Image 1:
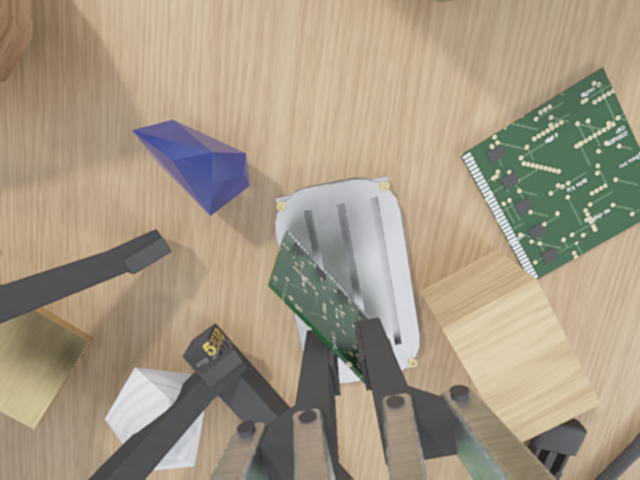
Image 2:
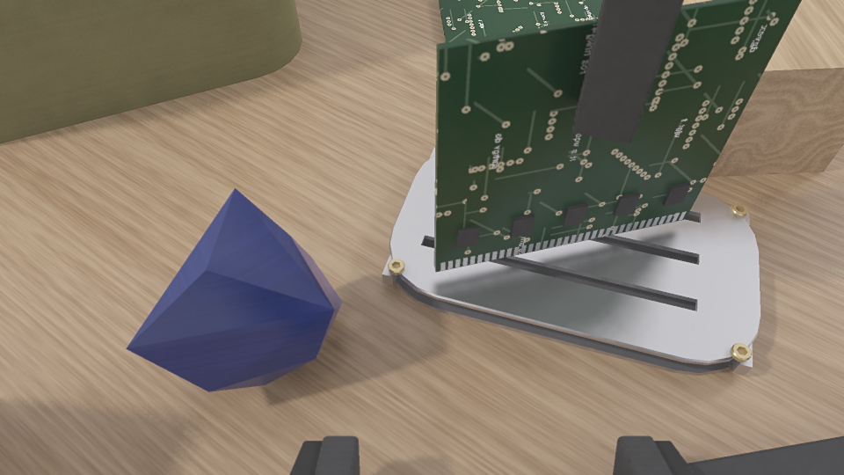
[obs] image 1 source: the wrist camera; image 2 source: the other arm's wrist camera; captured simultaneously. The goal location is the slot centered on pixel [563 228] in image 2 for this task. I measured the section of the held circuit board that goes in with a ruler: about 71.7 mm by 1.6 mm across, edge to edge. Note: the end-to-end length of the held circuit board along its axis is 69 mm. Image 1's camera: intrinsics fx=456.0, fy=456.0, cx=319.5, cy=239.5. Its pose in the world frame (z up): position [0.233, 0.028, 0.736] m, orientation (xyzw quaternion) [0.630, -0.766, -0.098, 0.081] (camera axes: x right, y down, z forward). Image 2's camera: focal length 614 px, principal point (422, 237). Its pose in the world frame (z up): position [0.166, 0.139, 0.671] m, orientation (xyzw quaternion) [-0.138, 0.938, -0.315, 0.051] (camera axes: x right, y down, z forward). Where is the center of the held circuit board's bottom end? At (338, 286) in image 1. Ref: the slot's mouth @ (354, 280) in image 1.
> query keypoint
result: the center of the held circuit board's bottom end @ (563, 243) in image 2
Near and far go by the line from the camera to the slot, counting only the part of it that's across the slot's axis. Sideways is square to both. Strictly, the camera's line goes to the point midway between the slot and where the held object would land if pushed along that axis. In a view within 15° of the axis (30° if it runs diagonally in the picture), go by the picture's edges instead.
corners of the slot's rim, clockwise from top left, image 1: (336, 204), (344, 202), (371, 349), (364, 351)
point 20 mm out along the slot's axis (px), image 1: (358, 296)
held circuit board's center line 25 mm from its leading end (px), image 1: (341, 308)
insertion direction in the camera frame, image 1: [0.00, -0.25, 0.97]
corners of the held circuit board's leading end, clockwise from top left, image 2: (439, 266), (677, 216), (680, 220), (440, 271)
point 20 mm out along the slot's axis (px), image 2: (577, 180)
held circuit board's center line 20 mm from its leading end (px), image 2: (577, 194)
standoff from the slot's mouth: 3.5 mm
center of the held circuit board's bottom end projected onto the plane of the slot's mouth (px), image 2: (560, 250)
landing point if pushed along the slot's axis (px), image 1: (338, 284)
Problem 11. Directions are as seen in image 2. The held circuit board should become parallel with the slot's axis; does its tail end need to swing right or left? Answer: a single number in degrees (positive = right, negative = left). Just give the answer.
0
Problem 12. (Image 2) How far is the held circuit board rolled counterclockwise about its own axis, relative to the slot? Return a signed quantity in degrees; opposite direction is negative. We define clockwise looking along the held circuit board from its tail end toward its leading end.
31
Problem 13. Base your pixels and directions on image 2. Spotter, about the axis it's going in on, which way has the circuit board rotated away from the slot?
Counterclockwise
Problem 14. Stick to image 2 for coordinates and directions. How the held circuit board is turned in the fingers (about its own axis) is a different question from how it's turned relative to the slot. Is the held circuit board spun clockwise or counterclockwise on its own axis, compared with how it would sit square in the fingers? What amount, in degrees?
31° counterclockwise
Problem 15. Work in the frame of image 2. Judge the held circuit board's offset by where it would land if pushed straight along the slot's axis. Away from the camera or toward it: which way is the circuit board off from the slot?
toward
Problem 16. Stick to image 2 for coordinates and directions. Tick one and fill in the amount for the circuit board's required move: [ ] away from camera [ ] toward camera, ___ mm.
Away from camera, 7.8 mm
